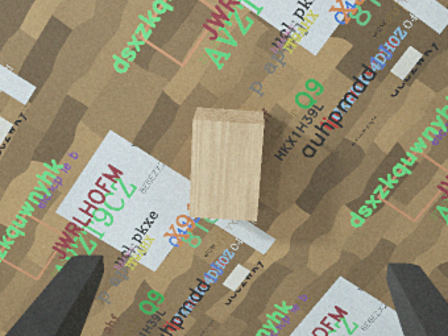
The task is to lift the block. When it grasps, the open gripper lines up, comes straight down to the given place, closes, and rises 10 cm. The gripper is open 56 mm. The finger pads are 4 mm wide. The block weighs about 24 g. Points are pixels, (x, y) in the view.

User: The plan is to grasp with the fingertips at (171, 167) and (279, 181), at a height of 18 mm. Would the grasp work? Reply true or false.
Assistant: true
